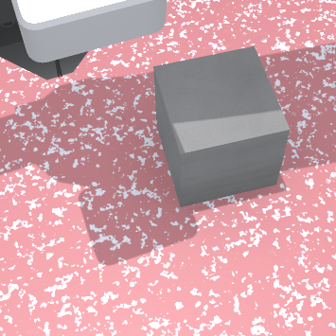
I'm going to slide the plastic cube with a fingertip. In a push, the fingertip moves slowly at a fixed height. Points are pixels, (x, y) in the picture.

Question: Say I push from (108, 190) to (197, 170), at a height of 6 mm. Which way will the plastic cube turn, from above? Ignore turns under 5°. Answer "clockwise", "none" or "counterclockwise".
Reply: counterclockwise
